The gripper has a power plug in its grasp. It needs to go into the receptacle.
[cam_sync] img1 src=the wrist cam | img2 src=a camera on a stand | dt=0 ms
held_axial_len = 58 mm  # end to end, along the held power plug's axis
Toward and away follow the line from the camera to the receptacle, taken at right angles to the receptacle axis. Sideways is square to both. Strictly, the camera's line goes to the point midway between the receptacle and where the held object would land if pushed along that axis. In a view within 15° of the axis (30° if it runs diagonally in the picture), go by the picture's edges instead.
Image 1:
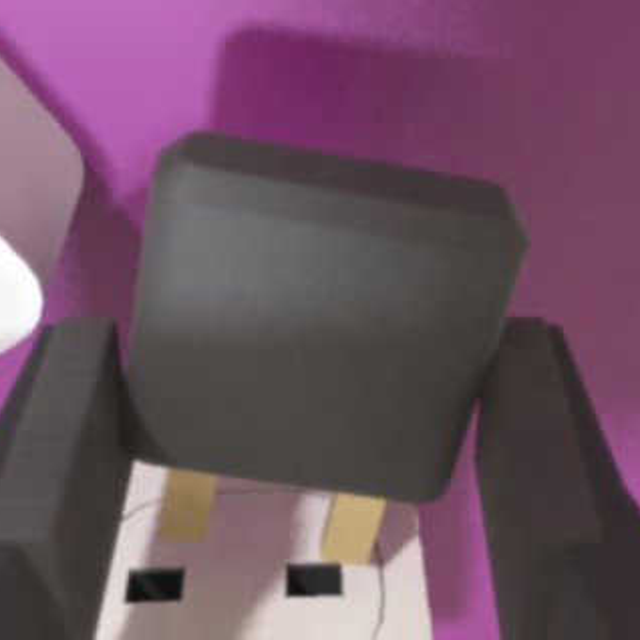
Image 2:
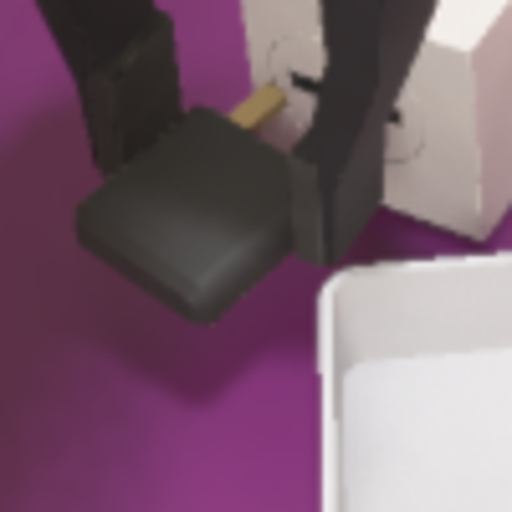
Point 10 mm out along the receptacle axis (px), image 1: (231, 532)
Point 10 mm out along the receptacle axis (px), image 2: (323, 126)
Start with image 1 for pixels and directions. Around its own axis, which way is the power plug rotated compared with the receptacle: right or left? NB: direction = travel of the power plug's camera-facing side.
Left
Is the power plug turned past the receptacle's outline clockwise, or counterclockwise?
clockwise
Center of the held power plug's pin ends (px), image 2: (314, 114)
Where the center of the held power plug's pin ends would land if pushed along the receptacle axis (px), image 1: (264, 579)
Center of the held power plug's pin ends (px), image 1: (262, 542)
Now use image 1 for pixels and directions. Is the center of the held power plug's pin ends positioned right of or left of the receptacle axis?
Right
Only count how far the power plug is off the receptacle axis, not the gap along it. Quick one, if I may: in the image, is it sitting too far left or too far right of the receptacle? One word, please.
right
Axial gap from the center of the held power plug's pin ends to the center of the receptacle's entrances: 7.3 mm
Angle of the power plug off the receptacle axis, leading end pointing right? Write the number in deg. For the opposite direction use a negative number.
-11.6
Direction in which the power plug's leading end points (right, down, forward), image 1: [-0.20, 0.87, 0.46]
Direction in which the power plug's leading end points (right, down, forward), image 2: [0.62, -0.50, 0.60]
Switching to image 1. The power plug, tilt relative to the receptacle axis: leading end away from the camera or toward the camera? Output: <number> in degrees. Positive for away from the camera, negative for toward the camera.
-0.6
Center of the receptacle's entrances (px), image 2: (345, 98)
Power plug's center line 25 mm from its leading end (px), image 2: (238, 180)
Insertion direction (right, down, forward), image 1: [0.00, 0.87, 0.50]
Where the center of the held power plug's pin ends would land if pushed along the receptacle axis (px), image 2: (330, 94)
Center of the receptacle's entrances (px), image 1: (234, 582)
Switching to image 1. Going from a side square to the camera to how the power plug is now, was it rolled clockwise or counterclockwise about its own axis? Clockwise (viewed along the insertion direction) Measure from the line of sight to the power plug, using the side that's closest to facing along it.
Counterclockwise
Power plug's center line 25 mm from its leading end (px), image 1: (295, 402)
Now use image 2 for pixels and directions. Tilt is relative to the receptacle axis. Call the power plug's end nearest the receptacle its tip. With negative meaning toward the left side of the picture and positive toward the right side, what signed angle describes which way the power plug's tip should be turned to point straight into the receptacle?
-9.1°
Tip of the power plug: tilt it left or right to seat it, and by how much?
Left by 9.1°
